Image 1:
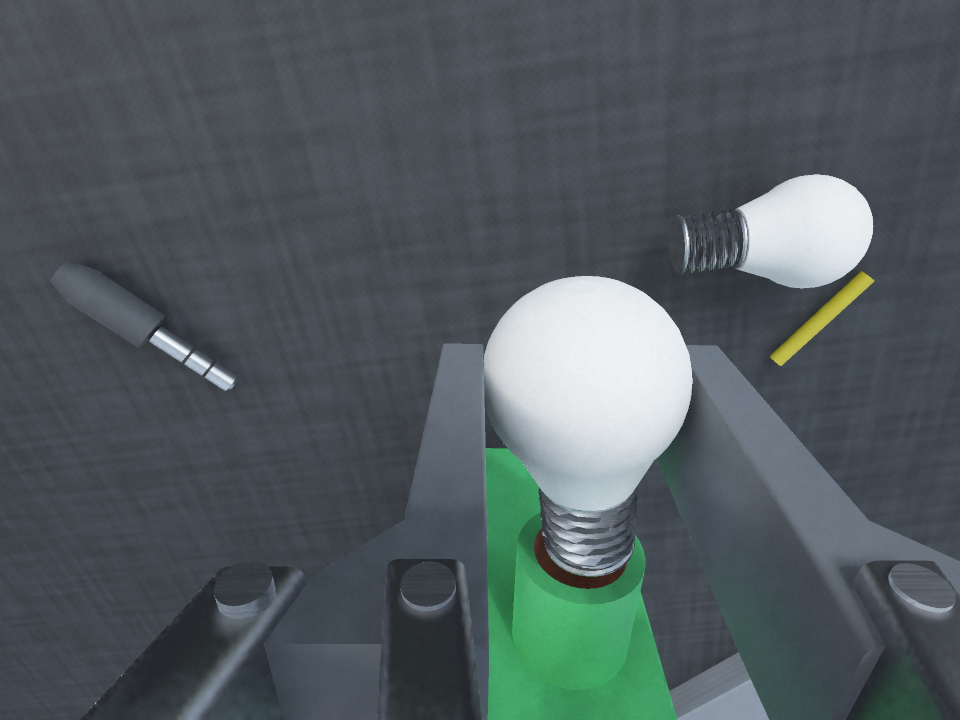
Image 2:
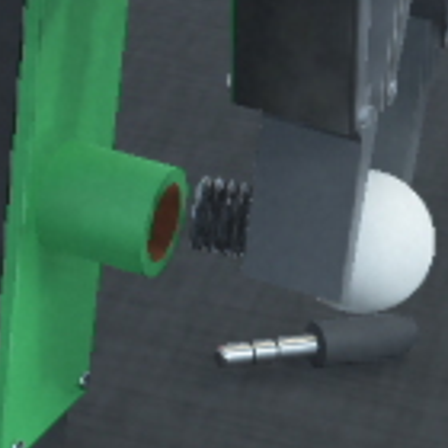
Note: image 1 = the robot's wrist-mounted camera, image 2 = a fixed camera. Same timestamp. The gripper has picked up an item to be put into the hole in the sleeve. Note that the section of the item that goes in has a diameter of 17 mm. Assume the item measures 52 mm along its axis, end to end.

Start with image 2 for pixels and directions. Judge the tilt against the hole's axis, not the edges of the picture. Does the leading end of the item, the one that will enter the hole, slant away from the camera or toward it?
toward
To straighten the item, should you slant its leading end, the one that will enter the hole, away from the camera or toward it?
away
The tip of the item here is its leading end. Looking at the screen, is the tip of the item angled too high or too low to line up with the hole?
Too low
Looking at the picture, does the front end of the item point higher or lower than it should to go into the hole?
lower
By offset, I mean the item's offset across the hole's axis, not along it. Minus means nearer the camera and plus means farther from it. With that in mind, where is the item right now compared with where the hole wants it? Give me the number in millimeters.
-2 mm
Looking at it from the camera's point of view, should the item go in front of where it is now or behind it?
behind
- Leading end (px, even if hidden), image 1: (588, 540)
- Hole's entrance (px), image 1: (580, 550)
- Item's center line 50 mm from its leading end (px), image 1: (581, 299)
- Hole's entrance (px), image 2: (164, 222)
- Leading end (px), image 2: (198, 212)
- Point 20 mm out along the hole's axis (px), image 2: (248, 246)
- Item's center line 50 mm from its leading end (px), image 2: (423, 251)
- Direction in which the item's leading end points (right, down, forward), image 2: [-0.94, -0.16, 0.29]
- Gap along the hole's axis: 8 mm
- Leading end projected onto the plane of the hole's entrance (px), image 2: (166, 203)
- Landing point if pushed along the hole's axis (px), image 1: (584, 569)
